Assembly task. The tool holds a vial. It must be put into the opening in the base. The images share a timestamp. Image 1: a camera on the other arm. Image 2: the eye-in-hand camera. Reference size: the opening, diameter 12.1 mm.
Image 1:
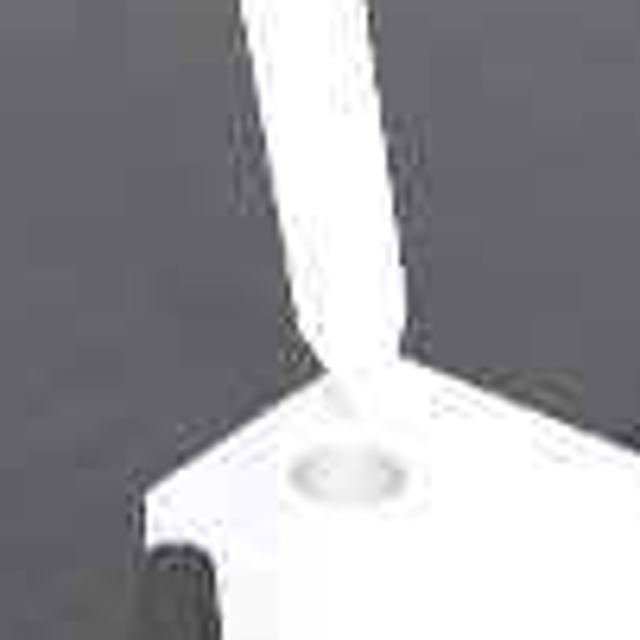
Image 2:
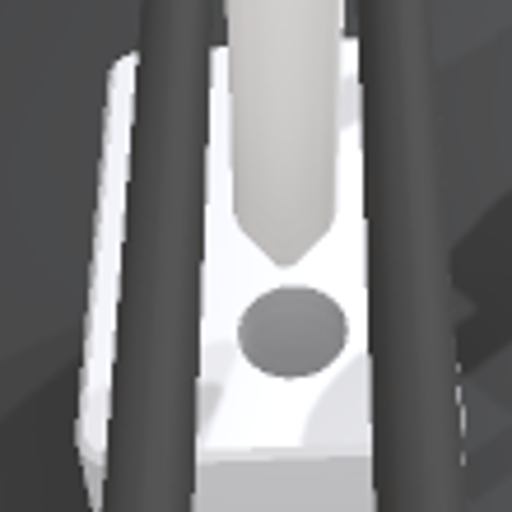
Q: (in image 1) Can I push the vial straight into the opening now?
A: Not yet. Tilt the vial's rear end 9° right, pivoting on its leading end. Move the vial 2 mm left and 1 mm away from the camera. Then push it straight in.
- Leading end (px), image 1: (366, 401)
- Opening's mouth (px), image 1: (348, 474)
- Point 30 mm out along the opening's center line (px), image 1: (352, 217)
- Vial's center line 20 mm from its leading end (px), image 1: (338, 225)
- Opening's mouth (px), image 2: (292, 330)
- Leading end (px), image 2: (284, 257)
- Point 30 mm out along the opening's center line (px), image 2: (270, 139)
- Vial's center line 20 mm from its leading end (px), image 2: (284, 147)
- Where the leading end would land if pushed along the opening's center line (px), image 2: (291, 315)
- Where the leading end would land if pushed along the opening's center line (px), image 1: (364, 481)
